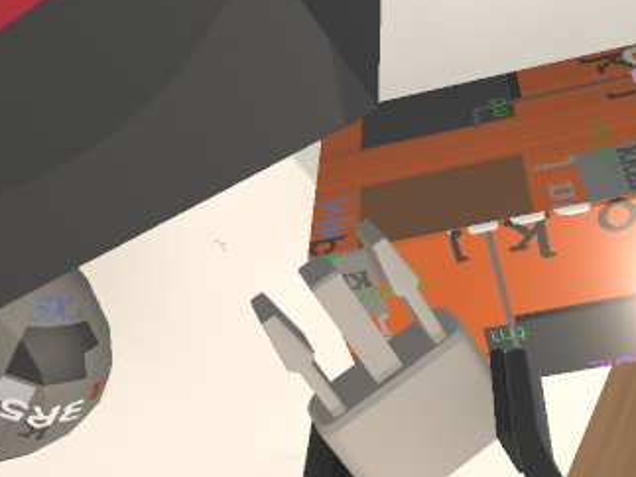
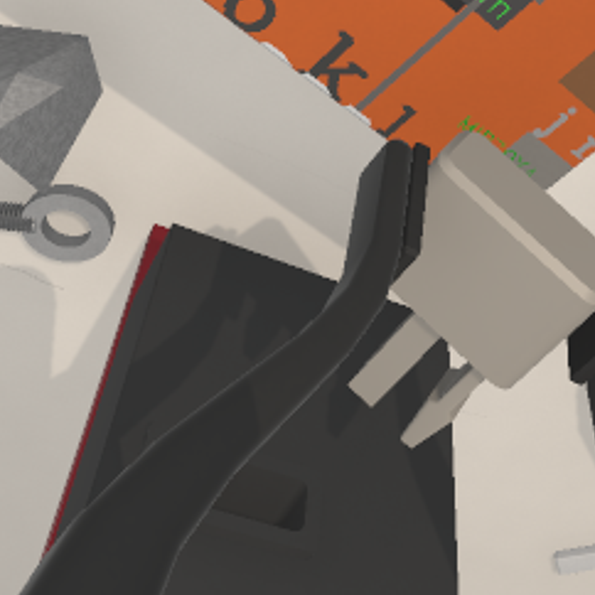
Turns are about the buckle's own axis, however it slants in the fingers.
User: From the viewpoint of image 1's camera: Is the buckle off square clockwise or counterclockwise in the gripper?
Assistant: Counterclockwise
